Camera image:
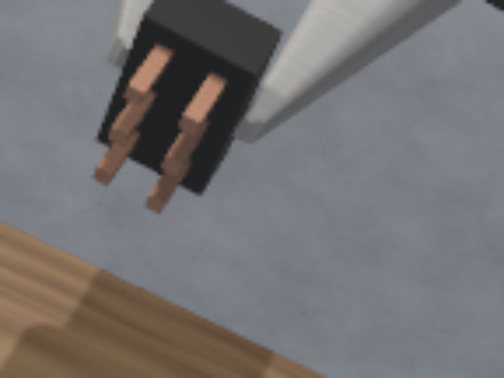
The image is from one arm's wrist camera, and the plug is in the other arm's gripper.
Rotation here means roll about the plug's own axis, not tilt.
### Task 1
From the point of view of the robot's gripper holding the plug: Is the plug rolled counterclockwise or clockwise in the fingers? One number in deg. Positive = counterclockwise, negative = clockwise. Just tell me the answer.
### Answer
-5
